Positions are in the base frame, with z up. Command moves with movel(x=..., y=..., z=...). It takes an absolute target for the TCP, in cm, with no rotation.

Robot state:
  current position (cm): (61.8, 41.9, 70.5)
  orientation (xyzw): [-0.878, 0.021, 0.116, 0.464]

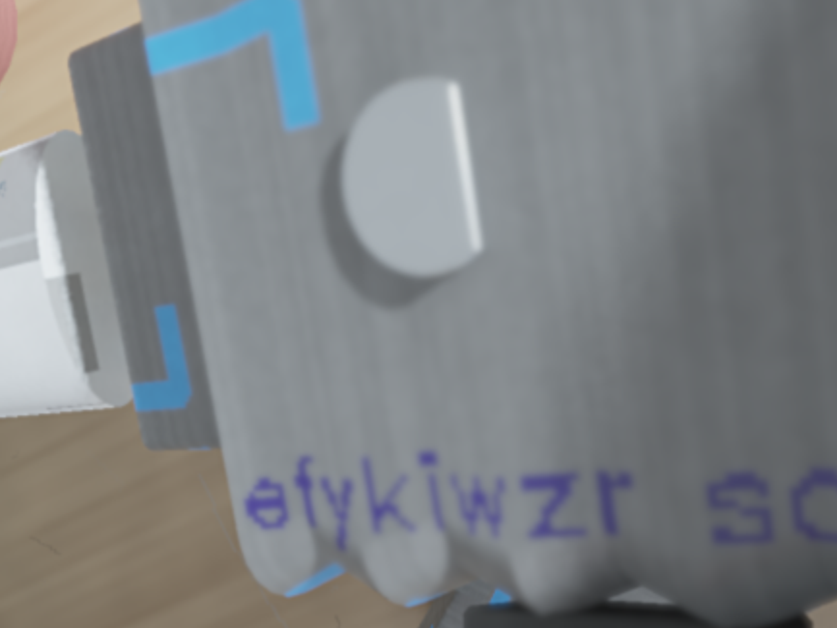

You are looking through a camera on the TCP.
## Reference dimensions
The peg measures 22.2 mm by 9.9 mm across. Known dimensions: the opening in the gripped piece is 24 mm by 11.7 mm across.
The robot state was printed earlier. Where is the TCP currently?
(61.8, 41.9, 70.5)

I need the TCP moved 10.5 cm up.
movel(x=61.8, y=41.9, z=81.0)
